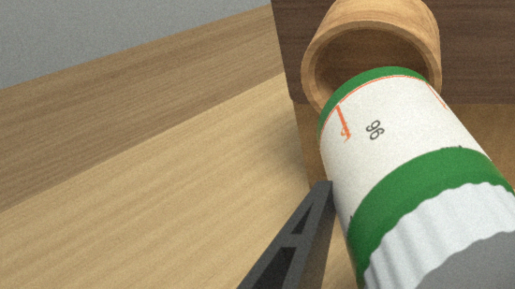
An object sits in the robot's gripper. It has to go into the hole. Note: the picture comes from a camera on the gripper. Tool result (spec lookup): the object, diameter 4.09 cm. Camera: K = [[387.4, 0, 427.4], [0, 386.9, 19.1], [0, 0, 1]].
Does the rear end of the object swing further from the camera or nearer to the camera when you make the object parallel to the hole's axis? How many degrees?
further, 7.1°

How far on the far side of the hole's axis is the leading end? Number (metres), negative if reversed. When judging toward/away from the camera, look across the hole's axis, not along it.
-0.003

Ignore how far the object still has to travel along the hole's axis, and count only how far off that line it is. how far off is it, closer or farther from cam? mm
closer, 3 mm

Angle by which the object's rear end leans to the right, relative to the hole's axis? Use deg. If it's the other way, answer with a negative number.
23.3
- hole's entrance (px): [371, 82]
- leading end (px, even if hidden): [377, 117]
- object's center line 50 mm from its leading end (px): [444, 246]
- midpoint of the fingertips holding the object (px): [427, 195]
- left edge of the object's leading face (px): [322, 121]
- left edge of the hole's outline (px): [313, 72]
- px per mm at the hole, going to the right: 2.6
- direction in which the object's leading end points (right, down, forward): [-0.41, -0.38, 0.83]
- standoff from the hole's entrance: 0.022 m
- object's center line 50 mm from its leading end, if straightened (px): [351, 269]
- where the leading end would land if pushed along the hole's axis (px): [384, 78]
